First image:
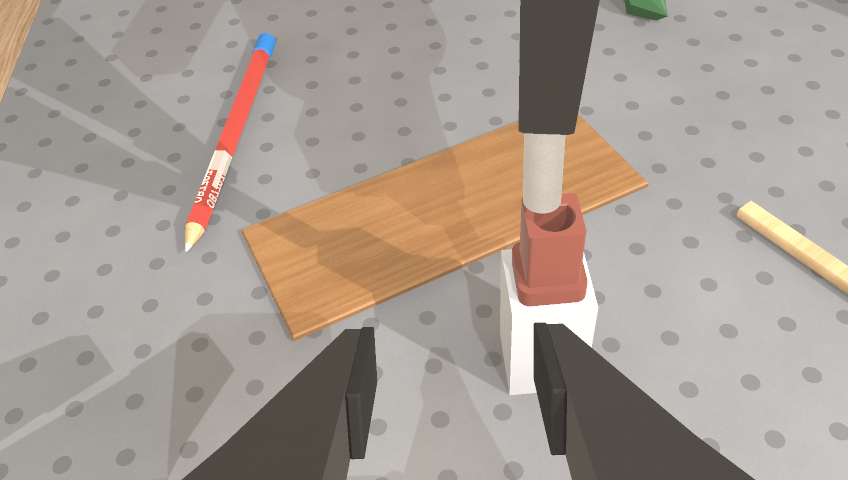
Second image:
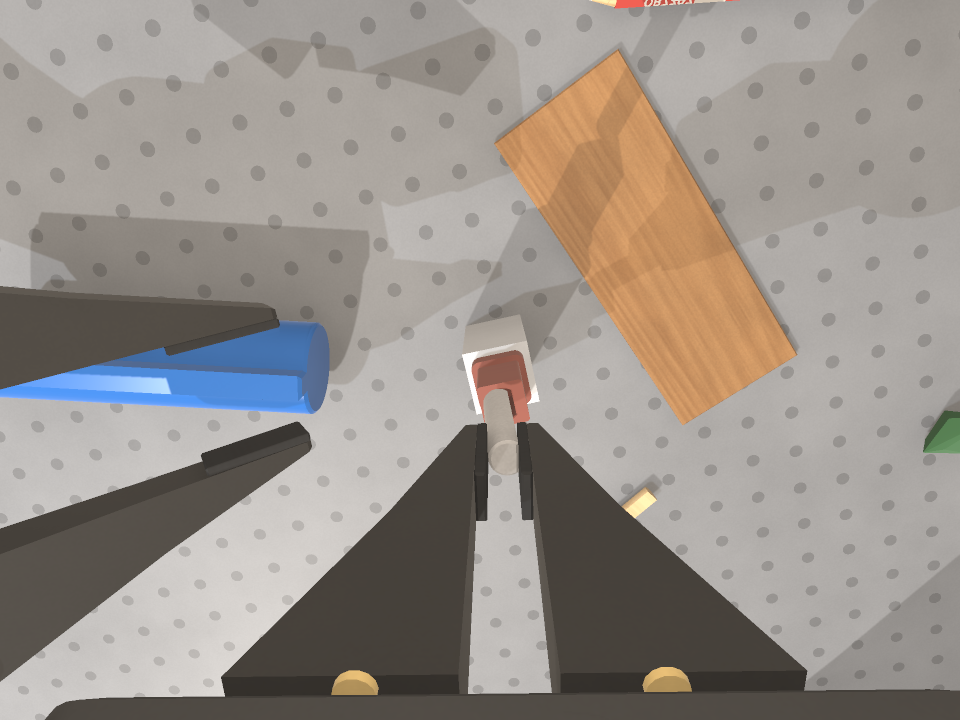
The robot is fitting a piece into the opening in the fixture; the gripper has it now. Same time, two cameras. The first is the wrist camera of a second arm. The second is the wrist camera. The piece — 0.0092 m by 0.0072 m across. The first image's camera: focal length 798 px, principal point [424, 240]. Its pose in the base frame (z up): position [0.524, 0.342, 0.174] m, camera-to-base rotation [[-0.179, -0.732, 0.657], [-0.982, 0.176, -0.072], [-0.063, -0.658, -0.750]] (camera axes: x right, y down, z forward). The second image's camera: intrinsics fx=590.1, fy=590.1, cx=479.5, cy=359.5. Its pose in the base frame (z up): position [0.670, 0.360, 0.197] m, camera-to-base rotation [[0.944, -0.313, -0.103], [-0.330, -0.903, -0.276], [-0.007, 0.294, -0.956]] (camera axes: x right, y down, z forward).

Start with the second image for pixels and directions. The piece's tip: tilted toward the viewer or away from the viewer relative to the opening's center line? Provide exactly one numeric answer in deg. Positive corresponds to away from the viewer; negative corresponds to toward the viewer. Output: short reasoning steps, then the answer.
If it were straight, the piece would be seen about 21° from end-on
It's seen about 20° from end-on
Its tail end leans 21 - 20 = 1° toward the viewer, so its tip points away from the viewer
Final answer: +1
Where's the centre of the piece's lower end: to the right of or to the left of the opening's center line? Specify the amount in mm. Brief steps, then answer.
Tip at [498, 402], opening at [503, 404]
Gap along the axis ≈ 6.3 mm
Pushed straight in, it lands at [498, 395]
Its miss has a component of 4.7 px to the left
Scale that way ≈ 3.24 px/mm
Offset = 4.7 / 3.24 = 1.5 mm
Final answer: 1.5 mm left
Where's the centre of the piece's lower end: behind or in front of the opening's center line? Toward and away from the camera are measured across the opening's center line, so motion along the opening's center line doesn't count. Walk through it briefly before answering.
The second image: tip at [498, 402], opening at [503, 404]
The first image: tip at [541, 201], opening at [553, 215]
Let g be the gap along the axis, d the offset away from the second image's camera, and s the offset to the right in the second image
s ≈ -1.5 mm
In the second image it looks -0.7 mm out along the axis: 0.37 g + 0.93 d + 0.01 s = -0.7
In the first image it looks 3.0 mm out along the axis: 0.68 g + 0.07 d + 0.73 s = 3.0
Solving: g = 6.4 mm, d = -3.3 mm
Final answer: in front
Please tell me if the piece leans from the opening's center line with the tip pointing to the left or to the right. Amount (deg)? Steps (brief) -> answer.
Tip at [498, 402]
30 mm back along its center line: [505, 444]
If it were straight, that would be at [501, 446]
The difference has a component of 4.2 px to the right
At about 4.02 px/mm, that's 4.2 / 4.02 = 1.0 mm
Its tail end leans asin(1.0 / 30) = 2° that way, so its tip points to the left
Final answer: 2° left
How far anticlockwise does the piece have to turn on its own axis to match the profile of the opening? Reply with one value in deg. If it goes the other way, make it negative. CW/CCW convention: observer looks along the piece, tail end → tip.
+11
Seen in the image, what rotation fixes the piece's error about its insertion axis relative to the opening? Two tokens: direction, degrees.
anticlockwise 11
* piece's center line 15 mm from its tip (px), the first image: [543, 155]
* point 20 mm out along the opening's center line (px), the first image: [558, 156]
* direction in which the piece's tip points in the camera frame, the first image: [0.08, 0.68, 0.73]
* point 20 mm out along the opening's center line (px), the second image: [505, 431]
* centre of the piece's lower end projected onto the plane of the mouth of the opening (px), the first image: [540, 219]
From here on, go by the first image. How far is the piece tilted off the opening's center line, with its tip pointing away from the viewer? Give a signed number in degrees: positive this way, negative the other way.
-2
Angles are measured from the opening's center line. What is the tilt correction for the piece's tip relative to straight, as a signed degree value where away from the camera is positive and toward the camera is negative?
+2°
